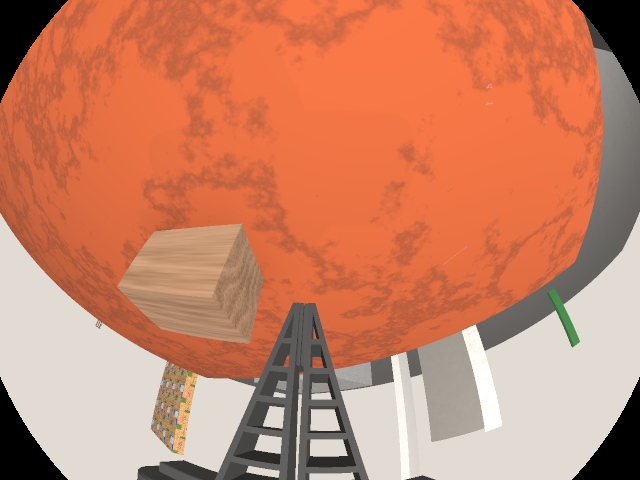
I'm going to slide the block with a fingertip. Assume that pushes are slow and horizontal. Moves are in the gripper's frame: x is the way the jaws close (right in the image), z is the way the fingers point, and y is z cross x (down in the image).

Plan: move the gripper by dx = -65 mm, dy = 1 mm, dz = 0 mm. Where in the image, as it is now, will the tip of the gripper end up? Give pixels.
[203, 303]

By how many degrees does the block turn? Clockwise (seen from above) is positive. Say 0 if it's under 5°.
0

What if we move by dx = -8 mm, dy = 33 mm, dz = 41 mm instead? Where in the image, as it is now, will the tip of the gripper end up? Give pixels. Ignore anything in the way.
[301, 286]

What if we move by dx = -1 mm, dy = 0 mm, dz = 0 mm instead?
[303, 310]
